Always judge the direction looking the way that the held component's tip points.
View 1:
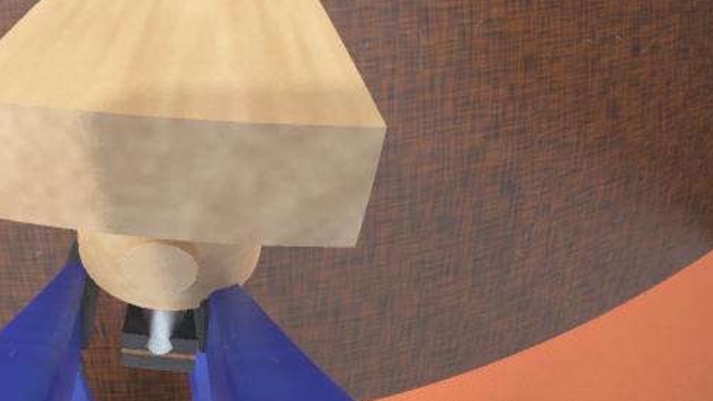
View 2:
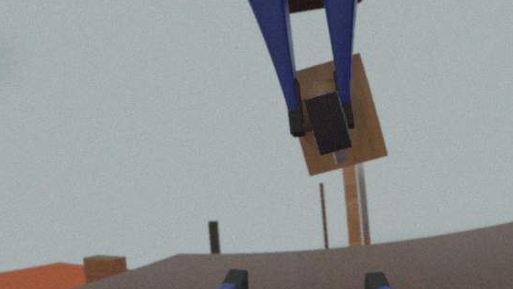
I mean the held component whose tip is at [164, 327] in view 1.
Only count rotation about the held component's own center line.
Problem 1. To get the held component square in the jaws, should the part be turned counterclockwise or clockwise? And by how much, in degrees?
Counterclockwise, 6°
